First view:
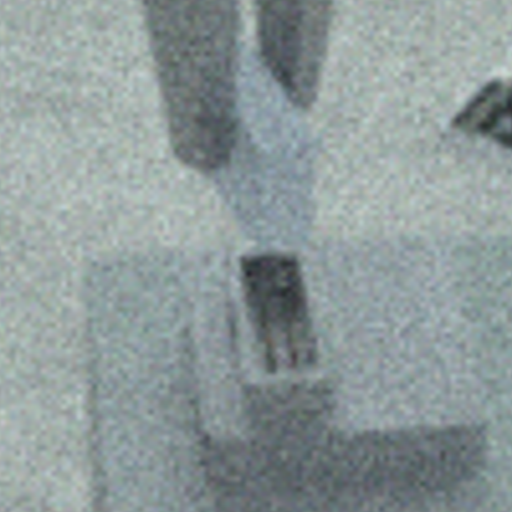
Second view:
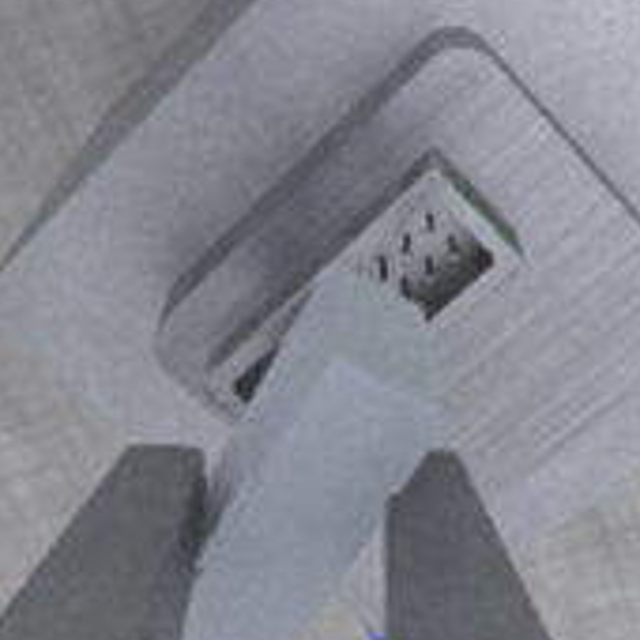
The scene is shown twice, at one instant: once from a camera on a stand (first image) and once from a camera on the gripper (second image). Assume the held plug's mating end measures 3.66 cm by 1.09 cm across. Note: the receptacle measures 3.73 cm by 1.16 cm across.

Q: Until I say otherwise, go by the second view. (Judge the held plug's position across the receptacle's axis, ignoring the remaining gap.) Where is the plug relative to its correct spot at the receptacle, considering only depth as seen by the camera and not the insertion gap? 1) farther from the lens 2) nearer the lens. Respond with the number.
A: 2
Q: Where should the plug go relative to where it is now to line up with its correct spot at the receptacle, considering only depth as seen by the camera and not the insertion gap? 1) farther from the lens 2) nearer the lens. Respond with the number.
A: 1
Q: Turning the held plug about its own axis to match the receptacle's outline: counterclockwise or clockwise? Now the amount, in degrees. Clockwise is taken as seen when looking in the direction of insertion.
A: clockwise, 17°
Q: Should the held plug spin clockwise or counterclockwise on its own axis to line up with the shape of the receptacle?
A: clockwise
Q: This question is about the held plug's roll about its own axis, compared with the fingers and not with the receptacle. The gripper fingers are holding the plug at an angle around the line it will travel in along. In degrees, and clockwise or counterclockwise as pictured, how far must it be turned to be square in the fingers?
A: 28 degrees, counterclockwise
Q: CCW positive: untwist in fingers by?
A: +28°
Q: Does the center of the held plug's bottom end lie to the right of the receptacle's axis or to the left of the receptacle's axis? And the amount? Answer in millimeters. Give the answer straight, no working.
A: left, 7 mm
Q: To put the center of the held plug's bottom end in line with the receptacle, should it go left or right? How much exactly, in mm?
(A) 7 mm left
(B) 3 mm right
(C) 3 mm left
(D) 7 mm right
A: D
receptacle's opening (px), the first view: (278, 311)
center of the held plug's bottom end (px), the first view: (247, 193)
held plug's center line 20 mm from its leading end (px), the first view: (251, 103)
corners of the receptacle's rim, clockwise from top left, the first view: (238, 255), (298, 252), (319, 370), (257, 373)
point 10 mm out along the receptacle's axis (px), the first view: (278, 269)
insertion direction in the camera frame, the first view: [0.01, 0.84, 0.54]
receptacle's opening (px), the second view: (359, 325)
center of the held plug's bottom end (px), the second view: (295, 424)
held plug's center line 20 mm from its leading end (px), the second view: (289, 534)
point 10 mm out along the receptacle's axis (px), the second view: (359, 359)
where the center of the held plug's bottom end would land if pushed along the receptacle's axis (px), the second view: (306, 310)
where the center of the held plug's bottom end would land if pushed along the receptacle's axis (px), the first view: (247, 324)
